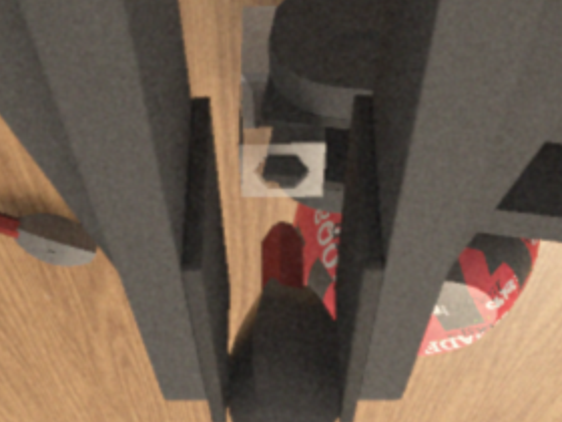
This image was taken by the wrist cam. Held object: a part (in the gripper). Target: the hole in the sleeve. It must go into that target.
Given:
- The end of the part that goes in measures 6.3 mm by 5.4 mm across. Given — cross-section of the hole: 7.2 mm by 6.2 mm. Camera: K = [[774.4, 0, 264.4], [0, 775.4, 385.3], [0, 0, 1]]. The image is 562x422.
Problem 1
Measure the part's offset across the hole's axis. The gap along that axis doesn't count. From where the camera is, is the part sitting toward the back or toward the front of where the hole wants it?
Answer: back
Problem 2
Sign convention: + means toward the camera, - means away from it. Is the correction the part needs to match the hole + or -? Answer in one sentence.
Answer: The correction is +.
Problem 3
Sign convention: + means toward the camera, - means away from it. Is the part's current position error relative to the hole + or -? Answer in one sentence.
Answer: The error is -.
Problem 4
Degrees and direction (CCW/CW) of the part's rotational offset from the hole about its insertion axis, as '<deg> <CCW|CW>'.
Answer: 22 CW
